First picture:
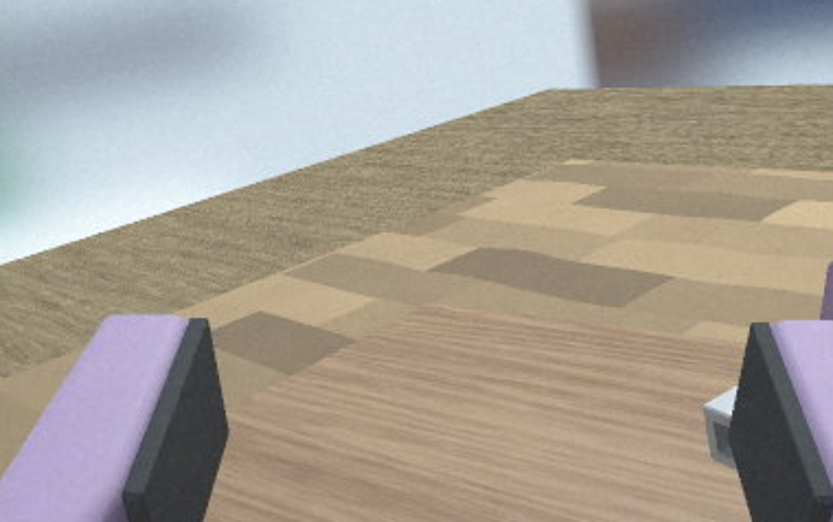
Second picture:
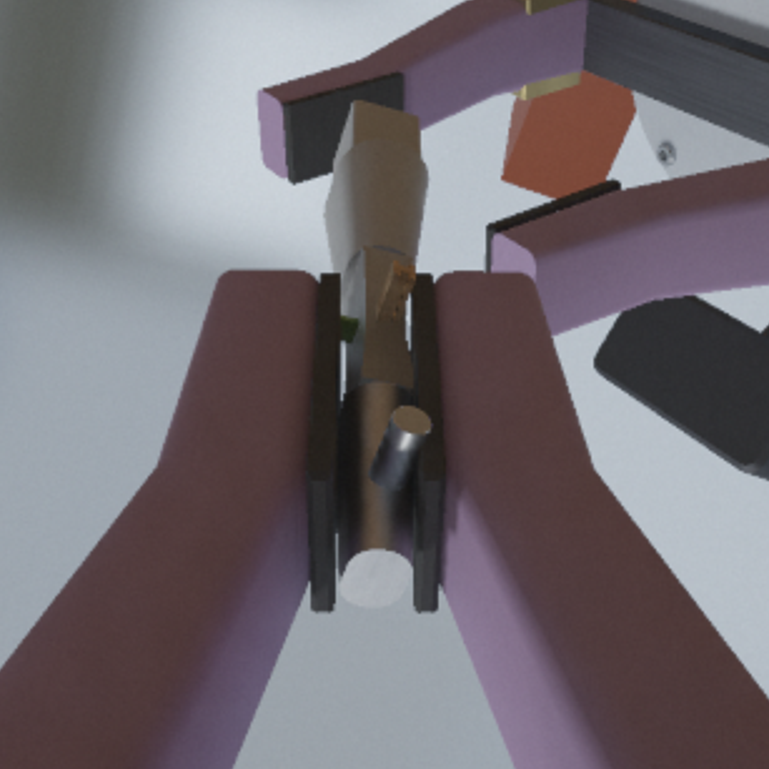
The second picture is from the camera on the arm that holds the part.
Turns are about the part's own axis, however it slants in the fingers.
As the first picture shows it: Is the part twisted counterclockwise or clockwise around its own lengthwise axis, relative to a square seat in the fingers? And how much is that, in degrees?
Counterclockwise, 16.2°

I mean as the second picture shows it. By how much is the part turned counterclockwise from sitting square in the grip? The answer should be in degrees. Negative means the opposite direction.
-16.2

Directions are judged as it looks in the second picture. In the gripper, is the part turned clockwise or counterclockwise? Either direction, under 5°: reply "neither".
Clockwise
